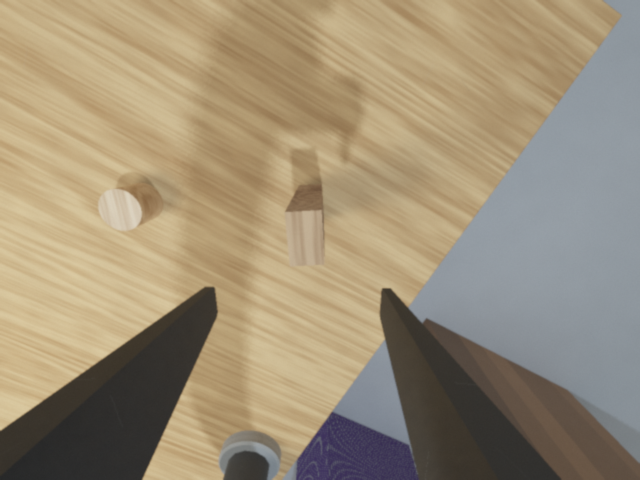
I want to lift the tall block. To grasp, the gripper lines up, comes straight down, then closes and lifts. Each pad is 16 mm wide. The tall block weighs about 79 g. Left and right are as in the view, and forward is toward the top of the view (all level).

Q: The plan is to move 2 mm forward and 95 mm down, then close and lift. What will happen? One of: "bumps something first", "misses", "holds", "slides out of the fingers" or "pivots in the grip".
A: holds

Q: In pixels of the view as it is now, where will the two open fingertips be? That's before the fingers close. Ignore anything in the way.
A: (257, 236) and (358, 237)
